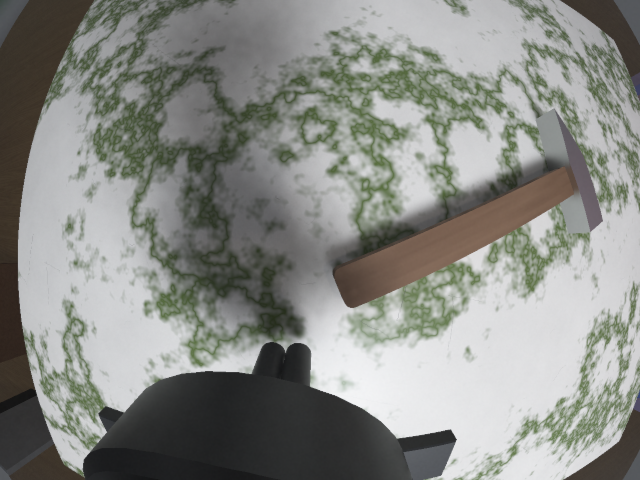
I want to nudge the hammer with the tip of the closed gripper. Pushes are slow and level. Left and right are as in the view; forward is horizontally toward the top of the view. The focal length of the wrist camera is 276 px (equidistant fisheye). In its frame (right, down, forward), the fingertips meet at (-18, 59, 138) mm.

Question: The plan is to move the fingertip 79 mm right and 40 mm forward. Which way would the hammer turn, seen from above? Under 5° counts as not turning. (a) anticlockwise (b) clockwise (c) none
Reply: c
